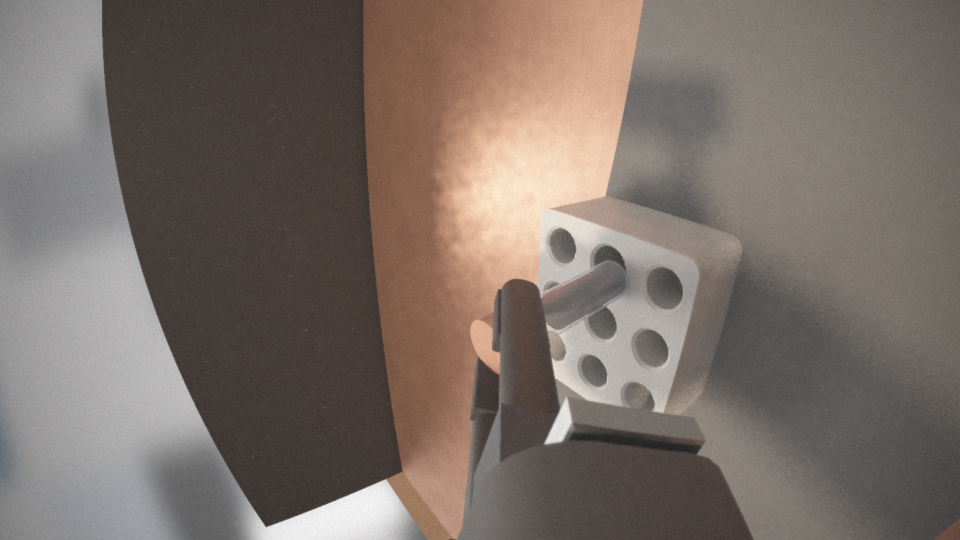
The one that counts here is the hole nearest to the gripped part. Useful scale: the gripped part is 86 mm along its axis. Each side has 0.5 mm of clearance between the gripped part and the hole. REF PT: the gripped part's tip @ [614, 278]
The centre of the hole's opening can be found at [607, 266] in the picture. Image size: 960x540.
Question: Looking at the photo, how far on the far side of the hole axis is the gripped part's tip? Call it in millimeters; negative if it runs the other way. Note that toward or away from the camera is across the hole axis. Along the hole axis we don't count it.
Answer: -2.5
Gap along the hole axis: 1.0 mm
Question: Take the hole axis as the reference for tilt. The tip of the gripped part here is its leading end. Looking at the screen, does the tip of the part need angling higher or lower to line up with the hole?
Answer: Lower
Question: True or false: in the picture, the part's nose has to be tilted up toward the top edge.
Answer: False
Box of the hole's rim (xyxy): [592, 246, 623, 285]
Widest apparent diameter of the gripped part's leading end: 35 px
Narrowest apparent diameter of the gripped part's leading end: 25 px
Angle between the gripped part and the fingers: 52 degrees
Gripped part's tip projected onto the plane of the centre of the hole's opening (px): [615, 277]
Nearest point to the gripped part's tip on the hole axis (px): [606, 266]
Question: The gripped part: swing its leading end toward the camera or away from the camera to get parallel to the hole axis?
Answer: Away
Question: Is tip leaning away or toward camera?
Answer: toward
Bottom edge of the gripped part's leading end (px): [621, 294]
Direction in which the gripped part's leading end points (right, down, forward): [0.80, -0.33, 0.50]
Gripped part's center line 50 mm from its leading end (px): [548, 314]
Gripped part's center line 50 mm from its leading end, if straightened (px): [548, 305]
